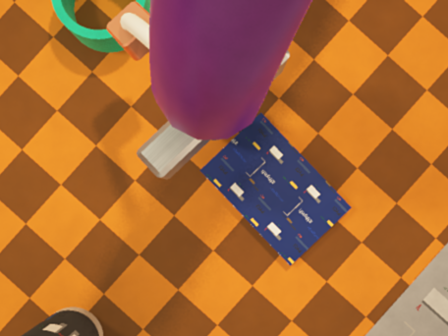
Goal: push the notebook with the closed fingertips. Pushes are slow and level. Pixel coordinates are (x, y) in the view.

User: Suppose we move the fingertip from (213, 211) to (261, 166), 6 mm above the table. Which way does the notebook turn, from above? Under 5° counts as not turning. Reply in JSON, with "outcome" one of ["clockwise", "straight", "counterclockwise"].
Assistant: {"outcome": "clockwise"}
